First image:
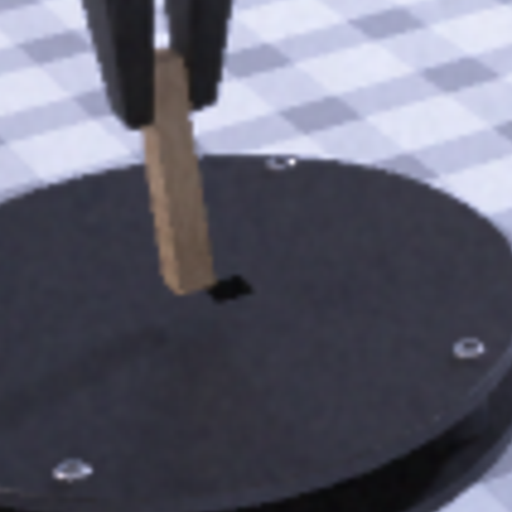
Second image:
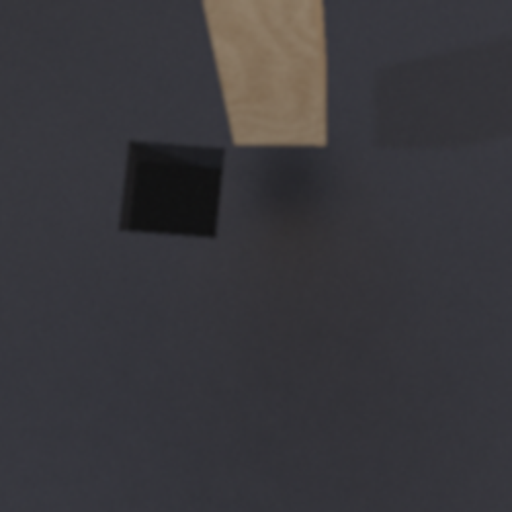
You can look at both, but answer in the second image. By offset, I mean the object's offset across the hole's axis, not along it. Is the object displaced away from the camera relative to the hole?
Yes

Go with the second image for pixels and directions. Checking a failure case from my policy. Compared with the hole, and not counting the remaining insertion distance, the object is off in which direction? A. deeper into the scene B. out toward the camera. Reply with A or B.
A

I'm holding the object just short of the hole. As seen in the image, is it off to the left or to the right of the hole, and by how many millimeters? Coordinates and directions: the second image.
To the right, 12.4 mm

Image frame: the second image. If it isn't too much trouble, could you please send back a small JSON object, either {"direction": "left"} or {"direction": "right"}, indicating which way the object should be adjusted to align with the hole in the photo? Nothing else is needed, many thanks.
{"direction": "left"}

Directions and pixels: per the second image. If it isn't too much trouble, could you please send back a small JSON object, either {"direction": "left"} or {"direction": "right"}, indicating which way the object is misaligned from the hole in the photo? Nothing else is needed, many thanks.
{"direction": "right"}

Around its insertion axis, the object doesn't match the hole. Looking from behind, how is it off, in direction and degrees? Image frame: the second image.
Counter-clockwise by 5°

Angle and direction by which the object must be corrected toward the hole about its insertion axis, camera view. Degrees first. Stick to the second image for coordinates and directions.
5° clockwise
